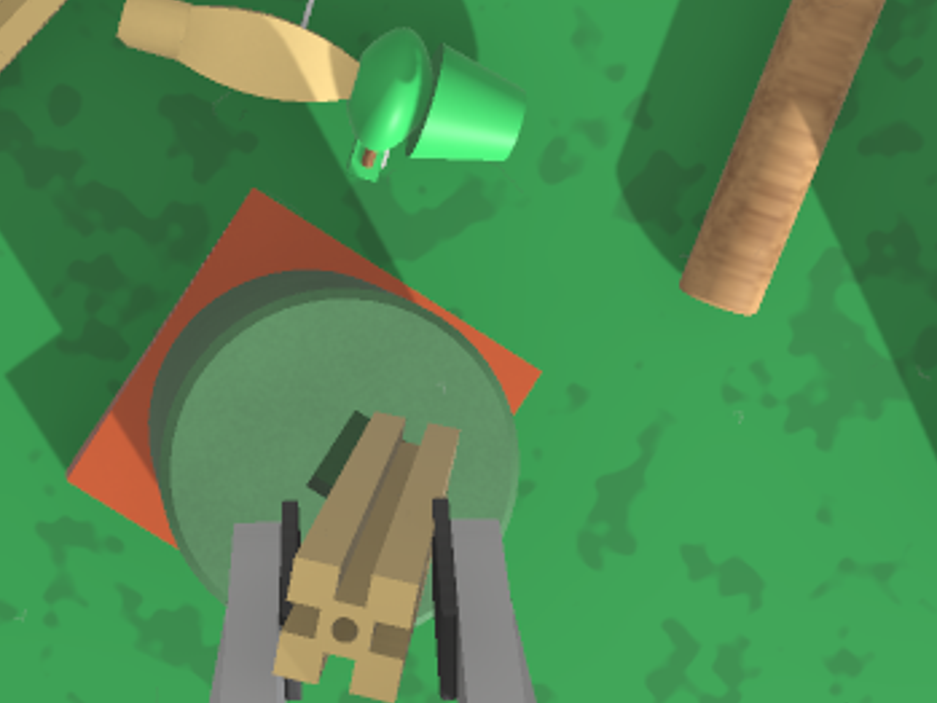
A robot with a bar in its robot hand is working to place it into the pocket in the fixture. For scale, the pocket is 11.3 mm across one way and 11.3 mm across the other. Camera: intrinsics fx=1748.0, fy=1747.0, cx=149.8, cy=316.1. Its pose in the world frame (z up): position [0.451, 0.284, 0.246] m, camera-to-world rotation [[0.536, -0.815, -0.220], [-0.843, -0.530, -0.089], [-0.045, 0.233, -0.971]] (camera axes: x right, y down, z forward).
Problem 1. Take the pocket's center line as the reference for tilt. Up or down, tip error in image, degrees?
Up 2°
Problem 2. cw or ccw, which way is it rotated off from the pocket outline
ccw
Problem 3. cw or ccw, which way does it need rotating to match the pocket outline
cw
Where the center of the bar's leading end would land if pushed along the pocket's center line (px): (388, 442)
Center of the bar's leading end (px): (409, 461)
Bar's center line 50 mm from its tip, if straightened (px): (517, 562)
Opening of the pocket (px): (368, 471)
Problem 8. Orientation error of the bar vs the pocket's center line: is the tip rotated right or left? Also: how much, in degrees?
Right, 15°
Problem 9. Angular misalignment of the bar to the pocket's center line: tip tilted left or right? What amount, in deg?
Right, 15°
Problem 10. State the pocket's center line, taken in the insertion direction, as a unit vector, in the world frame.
[-0.16, 0.00, -0.99]
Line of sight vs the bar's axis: 13°
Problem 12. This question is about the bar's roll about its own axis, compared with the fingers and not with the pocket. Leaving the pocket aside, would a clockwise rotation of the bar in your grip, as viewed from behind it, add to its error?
Yes
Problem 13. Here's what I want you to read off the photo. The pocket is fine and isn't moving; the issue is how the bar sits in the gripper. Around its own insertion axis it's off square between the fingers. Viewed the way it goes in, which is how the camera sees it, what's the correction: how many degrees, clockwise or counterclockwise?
12 degrees counterclockwise
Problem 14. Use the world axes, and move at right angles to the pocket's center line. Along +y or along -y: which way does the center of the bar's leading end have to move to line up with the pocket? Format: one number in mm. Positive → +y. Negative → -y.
0.1
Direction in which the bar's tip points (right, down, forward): [0.22, -0.12, 0.97]
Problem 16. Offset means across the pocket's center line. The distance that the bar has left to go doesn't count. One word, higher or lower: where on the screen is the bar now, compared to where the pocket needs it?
higher
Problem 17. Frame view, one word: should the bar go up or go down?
down
